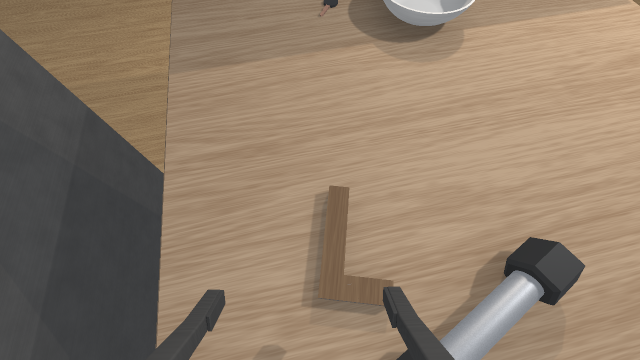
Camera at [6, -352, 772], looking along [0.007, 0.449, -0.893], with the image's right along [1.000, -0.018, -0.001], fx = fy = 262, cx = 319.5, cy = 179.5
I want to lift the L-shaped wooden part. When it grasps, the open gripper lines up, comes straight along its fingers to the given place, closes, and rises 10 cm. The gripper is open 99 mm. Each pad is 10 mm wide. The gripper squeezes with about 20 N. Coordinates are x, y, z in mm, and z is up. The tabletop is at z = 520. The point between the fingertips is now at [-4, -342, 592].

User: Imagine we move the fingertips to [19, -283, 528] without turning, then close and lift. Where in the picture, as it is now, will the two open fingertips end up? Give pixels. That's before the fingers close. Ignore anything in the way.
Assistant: [280, 231] and [384, 229]

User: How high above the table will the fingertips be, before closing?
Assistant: 8 mm

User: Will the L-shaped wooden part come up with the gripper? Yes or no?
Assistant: Yes
